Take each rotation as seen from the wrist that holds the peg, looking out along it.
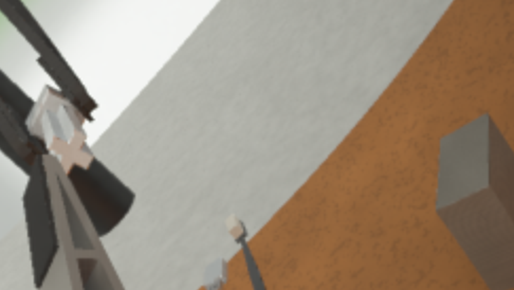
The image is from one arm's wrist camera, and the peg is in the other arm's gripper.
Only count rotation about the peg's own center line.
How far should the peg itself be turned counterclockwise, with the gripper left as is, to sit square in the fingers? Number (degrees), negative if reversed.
21.3

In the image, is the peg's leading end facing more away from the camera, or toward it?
Toward
